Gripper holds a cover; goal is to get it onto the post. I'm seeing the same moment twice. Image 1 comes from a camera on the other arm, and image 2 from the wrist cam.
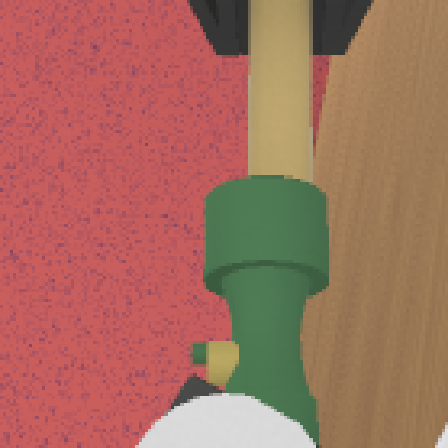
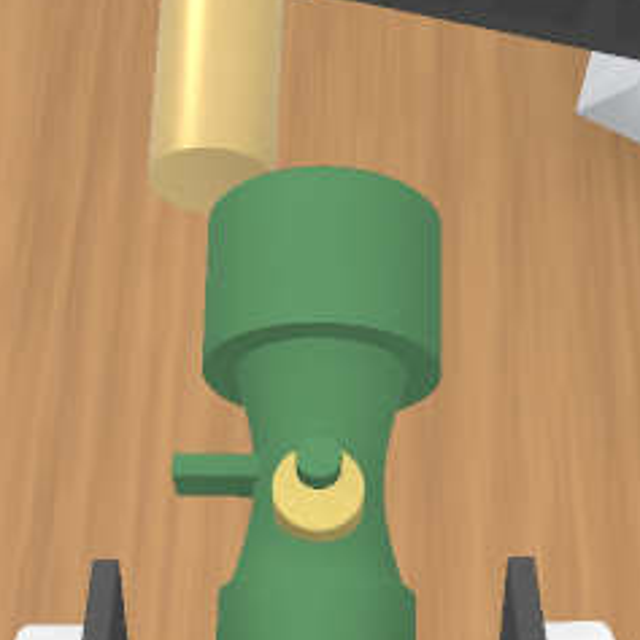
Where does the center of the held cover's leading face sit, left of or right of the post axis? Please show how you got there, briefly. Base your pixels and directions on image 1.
Leading end at [266, 200], post at [279, 195]
Gap along the axis ≈ 4.0 mm
Pushed straight on, it lands at [266, 169]
Its miss has a component of 13.7 px left
Scale that way ≈ 7.95 px/mm
Offset = 13.7 / 7.95 = 1.7 mm
Answer: Left

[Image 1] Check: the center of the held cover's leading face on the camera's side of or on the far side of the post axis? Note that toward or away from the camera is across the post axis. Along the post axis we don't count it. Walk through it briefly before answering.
Image 1: leading end at [266, 200], post at [279, 195]
Image 2: leading end at [324, 224], post at [211, 181]
Let g be the gap along the axis, d the offset away from image 1's camera, and s the offset to the right in image 1
s ≈ -1.7 mm
In image 1 it looks 0.7 mm out along the axis: 0.92 g + 0.4 d = 0.7
In image 2 it looks 7.4 mm across the axis (right is positive): -0.99 d + 0.12 s = 7.4
Solving: g = 4.1 mm, d = -7.7 mm
Answer: Camera's side

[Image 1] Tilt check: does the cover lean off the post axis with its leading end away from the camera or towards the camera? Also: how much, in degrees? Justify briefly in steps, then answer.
If it were straight, the cover would be seen about 67° from end-on
It's seen about 66° from end-on
Its tail end leans 67 - 66 = 1° towards the camera, so its leading end points away from the camera
Answer: Away, 1°
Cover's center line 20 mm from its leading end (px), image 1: [266, 360]
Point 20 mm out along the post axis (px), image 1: [279, 345]
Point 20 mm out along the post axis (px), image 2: [193, 463]
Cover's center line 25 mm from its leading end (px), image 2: [316, 597]
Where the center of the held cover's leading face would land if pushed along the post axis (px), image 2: [326, 169]

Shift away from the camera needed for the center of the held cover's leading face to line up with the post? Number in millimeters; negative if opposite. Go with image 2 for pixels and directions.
2.4

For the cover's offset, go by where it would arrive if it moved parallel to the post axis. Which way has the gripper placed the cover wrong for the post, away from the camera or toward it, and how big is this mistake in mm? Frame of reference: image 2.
Toward the camera, 2.4 mm.
